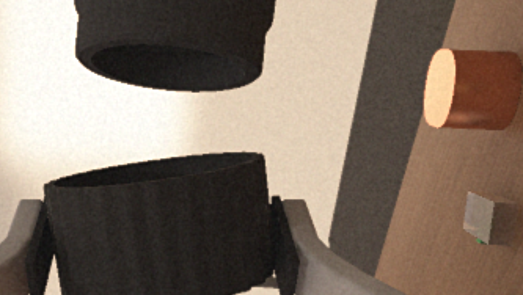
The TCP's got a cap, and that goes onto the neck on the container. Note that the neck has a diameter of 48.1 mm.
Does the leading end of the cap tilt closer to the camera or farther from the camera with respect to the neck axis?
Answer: closer
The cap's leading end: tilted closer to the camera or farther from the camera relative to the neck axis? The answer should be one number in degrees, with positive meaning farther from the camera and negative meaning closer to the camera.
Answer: -12
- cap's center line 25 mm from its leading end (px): (166,264)
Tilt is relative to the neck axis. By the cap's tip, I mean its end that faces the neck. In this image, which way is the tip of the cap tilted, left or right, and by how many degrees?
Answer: Left, 13 degrees
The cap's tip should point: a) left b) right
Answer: b
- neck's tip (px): (167,69)
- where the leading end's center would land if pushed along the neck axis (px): (163,65)
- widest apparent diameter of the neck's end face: 181 px
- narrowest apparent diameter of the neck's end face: 50 px
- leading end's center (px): (153,168)
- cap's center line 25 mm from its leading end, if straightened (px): (143,268)
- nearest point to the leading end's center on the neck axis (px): (157,170)
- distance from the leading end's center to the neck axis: 3.7 mm
